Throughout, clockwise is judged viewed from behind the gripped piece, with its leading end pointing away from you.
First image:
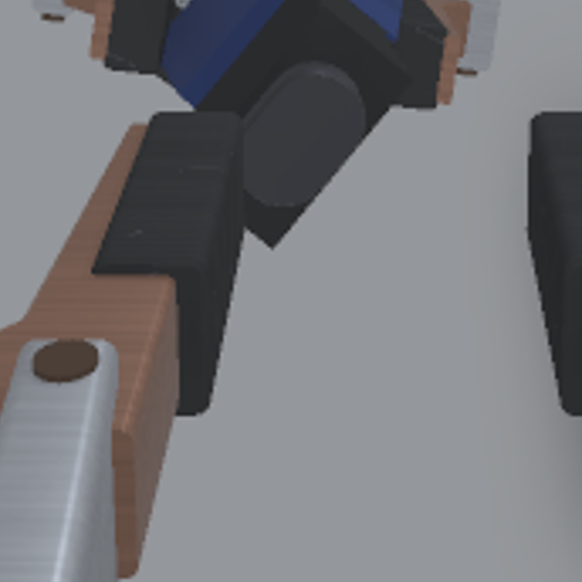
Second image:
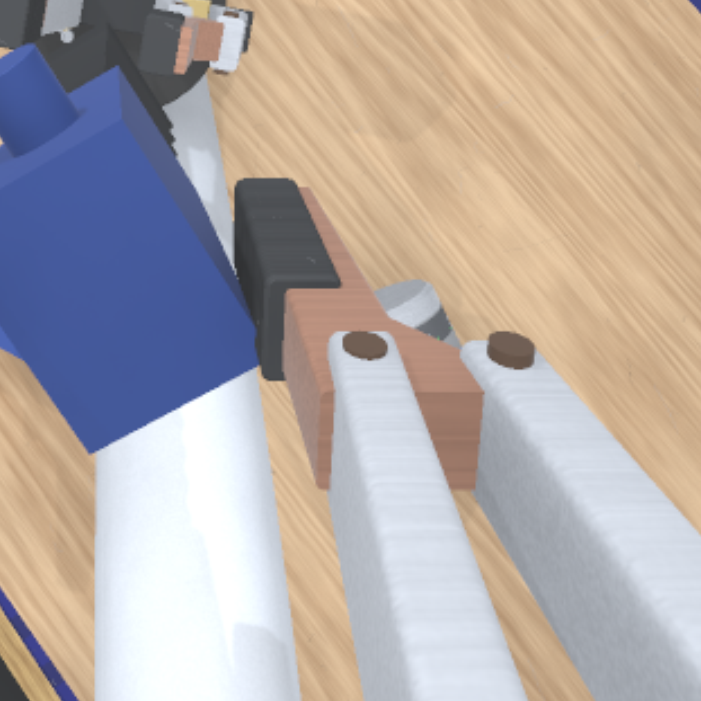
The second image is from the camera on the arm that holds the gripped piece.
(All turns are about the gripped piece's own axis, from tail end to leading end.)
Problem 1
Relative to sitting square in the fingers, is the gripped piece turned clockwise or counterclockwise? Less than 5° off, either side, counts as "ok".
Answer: counterclockwise

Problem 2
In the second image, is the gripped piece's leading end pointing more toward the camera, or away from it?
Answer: away
